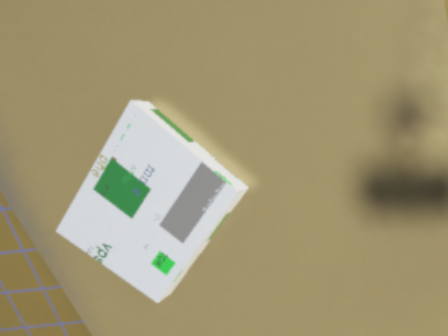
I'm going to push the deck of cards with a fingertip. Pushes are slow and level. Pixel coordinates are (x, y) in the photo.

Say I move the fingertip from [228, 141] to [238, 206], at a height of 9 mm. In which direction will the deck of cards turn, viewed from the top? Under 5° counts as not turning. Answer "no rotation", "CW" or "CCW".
CW
